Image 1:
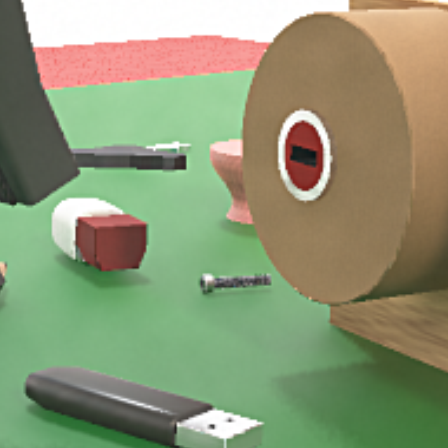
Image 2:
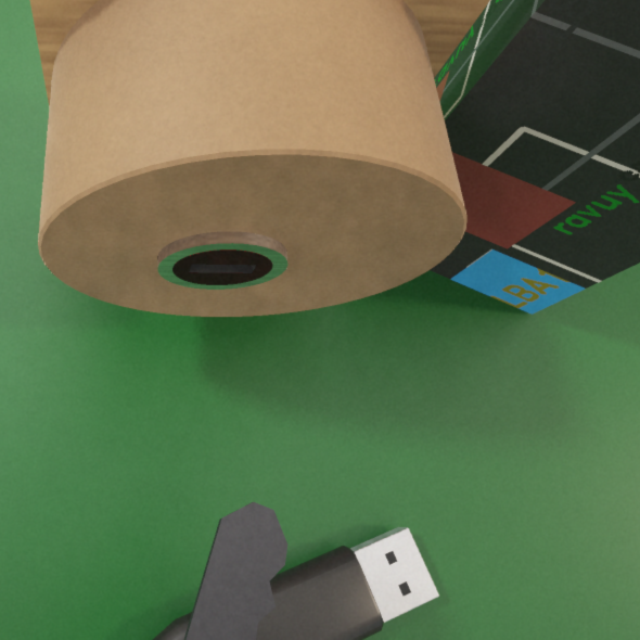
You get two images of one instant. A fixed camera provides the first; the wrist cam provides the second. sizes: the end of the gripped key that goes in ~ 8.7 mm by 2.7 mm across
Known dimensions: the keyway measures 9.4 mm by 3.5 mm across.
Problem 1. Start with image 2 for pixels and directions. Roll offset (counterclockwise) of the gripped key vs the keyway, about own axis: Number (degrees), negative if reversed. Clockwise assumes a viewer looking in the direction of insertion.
3
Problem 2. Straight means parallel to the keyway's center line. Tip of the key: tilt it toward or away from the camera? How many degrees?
Toward, 6°
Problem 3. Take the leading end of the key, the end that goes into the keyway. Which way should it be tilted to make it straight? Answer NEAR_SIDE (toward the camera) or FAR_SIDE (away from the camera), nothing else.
NEAR_SIDE
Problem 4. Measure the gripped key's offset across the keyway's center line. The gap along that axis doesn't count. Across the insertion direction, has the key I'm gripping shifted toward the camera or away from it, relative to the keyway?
It has shifted toward the camera.
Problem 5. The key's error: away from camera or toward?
Toward the camera.
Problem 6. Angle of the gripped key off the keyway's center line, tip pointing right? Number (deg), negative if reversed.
20
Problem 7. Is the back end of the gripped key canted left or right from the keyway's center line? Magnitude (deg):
20° left
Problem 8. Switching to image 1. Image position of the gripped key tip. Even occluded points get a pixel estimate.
(185, 161)
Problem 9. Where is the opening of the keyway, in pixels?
(303, 155)
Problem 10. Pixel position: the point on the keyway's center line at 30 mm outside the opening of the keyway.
(183, 165)
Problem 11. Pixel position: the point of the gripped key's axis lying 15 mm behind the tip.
(111, 159)
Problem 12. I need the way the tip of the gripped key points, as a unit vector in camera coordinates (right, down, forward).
[0.98, -0.01, 0.21]
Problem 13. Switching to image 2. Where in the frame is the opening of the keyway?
(222, 268)
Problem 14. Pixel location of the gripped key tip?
(261, 506)
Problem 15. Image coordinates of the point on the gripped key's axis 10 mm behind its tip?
(237, 595)
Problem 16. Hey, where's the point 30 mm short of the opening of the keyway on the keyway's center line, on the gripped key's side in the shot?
(233, 492)
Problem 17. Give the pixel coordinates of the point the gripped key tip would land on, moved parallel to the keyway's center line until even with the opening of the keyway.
(245, 265)
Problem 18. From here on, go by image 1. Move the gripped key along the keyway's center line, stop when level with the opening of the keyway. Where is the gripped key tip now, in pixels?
(312, 150)
